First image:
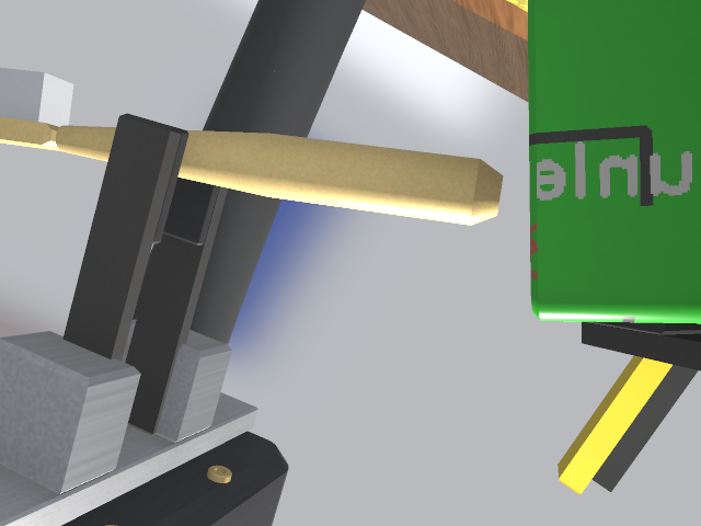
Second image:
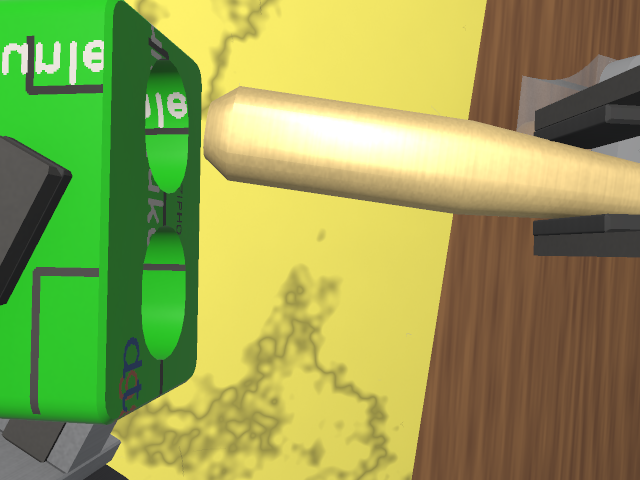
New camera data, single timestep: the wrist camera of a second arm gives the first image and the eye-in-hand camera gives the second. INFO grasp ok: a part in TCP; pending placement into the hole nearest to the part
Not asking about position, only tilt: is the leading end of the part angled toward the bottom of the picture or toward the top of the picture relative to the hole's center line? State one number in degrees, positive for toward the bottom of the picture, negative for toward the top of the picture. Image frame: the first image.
10

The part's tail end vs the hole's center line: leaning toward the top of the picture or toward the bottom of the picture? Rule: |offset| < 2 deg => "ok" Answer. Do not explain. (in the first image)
up

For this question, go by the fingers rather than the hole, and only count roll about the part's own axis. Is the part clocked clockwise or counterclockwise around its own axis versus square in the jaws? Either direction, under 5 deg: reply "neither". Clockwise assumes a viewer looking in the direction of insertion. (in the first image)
neither

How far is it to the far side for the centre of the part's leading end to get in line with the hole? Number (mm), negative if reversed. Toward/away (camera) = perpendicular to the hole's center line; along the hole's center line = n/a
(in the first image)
1.5

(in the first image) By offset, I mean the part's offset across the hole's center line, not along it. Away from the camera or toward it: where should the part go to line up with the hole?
Away from it

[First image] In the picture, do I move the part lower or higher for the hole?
Move it higher in the picture.

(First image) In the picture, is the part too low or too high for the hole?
It's too low in the picture.

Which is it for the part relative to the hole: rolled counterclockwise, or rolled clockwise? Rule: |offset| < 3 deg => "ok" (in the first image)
ok

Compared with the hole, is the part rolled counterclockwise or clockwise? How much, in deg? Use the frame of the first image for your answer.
0 deg

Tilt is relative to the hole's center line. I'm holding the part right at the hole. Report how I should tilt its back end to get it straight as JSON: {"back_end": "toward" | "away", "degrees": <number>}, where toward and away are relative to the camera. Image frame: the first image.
{"back_end": "away", "degrees": 7}
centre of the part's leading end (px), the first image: [500, 196]
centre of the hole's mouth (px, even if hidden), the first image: [549, 176]
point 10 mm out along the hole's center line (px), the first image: [487, 179]
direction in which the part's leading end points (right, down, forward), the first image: [0.97, 0.15, -0.19]
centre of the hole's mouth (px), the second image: [168, 126]
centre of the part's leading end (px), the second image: [209, 129]
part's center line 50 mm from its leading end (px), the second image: [528, 177]
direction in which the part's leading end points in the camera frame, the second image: [-0.99, -0.15, -0.01]
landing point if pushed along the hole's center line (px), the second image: [161, 130]
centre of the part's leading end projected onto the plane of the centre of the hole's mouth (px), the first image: [549, 194]

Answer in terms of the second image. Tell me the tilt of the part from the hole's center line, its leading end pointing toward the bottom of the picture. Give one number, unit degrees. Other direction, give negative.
-9
